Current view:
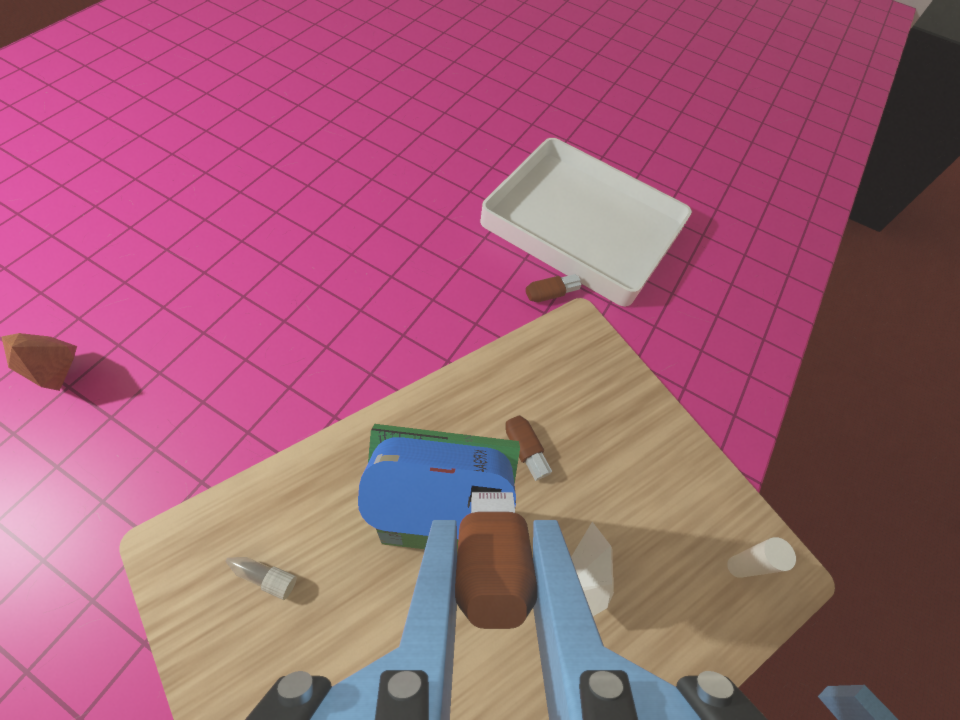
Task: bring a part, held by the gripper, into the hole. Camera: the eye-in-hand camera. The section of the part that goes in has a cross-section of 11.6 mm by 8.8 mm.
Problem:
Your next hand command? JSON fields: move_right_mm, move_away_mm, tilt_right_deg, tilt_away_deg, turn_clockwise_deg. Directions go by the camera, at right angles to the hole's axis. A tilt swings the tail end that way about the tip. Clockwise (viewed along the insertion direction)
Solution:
{"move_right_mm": -2.2, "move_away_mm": 26.9, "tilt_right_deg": 0, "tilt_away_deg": 0, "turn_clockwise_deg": 7}
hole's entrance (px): (485, 495)
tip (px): (492, 502)
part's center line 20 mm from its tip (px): (494, 542)
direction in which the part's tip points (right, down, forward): [0.00, -0.22, 0.98]
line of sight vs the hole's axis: 27°
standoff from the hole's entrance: 56 mm
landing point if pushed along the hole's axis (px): (489, 431)
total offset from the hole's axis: 27 mm
